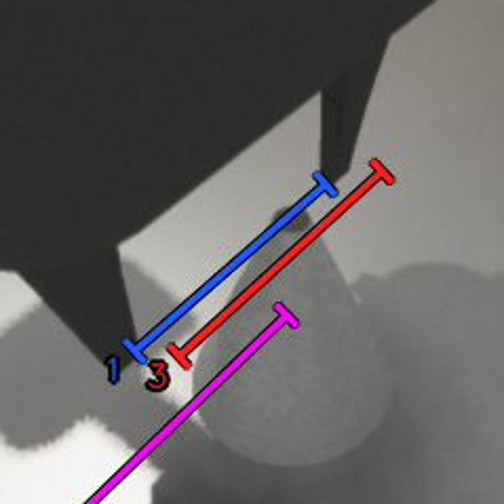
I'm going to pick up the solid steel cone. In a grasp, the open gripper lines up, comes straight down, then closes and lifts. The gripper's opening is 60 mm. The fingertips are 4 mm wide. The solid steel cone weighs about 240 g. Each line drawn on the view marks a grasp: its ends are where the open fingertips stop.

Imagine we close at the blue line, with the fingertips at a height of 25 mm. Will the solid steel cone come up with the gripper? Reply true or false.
false
